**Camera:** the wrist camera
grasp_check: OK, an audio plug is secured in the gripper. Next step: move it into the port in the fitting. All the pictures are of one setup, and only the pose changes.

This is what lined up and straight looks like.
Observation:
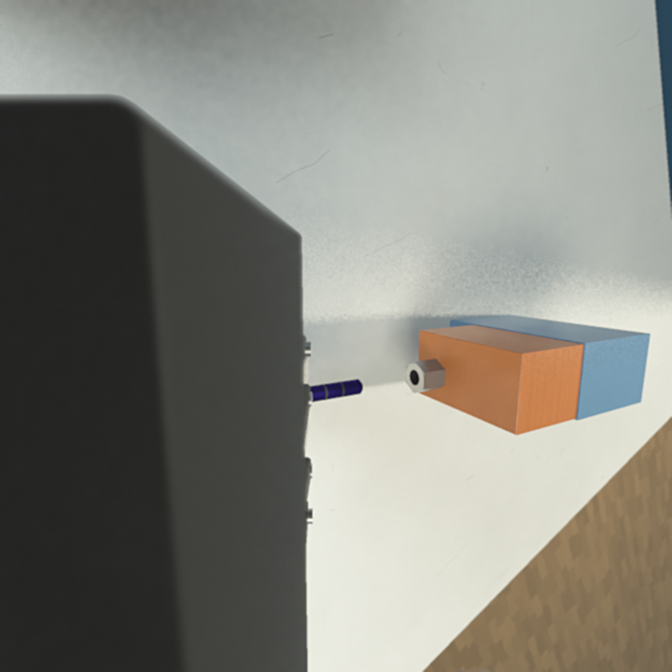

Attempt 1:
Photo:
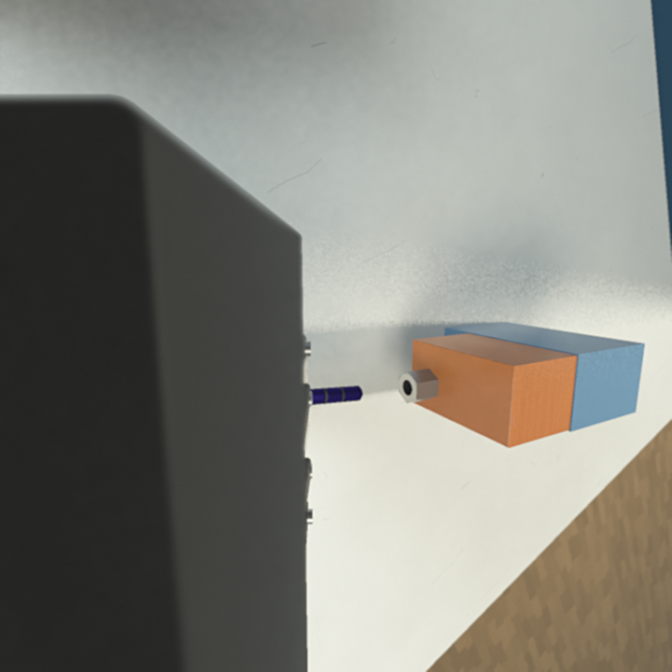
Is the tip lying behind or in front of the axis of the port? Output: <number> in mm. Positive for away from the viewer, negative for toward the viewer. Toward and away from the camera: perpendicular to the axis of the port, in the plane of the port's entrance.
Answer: -0.4
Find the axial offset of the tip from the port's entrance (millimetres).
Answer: 24.3
